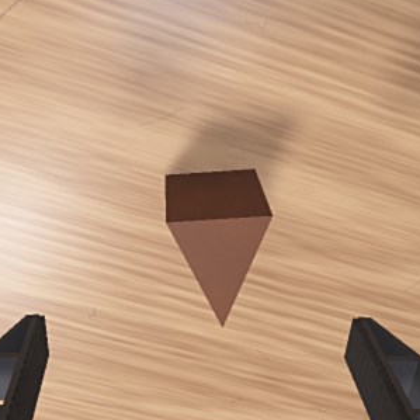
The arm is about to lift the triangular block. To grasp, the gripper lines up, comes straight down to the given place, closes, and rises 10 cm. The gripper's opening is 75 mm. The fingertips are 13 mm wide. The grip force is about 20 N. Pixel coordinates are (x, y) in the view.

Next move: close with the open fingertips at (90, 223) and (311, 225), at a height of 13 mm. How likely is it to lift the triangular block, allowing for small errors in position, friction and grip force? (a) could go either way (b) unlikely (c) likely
c
